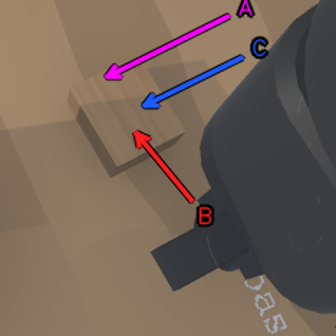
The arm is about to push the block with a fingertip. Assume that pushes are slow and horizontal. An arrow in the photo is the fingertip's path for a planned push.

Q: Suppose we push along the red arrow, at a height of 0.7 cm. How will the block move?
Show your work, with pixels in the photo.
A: The push goes from (191, 200) to (136, 133).
In the photo, it goes mostly up.
The center of mass is at (123, 116).
The push's line passes through the center of mass.
Pushing up, through the center of mass, slides it with almost no turn.
Answer: It slides along with almost no turn.
